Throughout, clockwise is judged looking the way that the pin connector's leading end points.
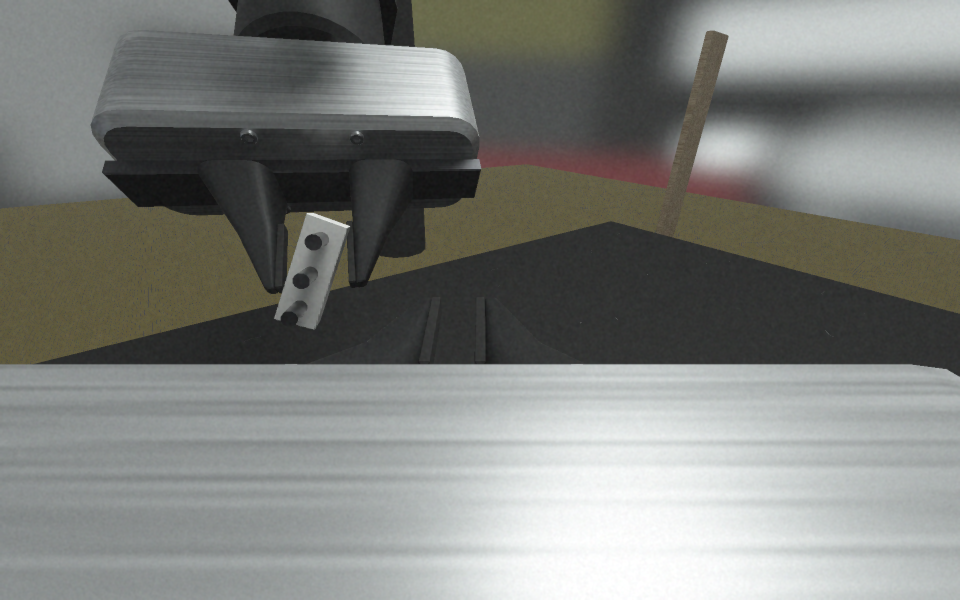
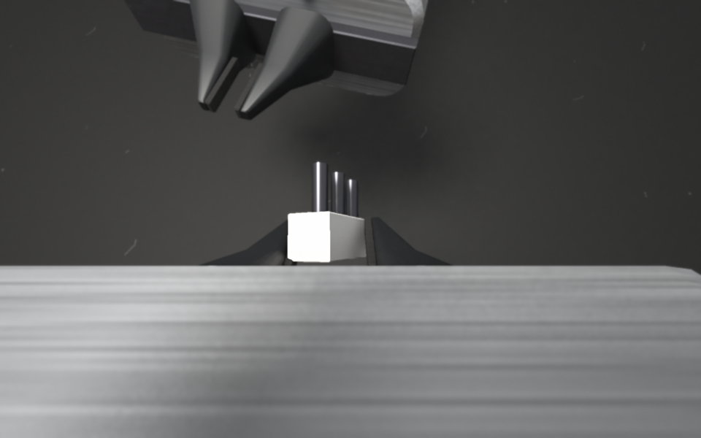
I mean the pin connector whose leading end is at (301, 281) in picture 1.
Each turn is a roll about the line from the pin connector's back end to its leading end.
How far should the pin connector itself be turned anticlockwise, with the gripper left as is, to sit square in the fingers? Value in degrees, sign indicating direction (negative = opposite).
-23
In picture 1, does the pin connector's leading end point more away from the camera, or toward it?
toward
